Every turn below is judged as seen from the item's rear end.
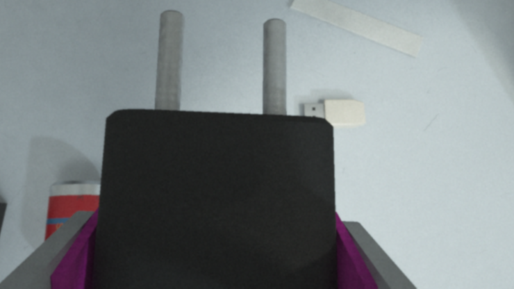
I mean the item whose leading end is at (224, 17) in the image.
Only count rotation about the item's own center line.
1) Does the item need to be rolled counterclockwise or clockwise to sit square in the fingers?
Counterclockwise
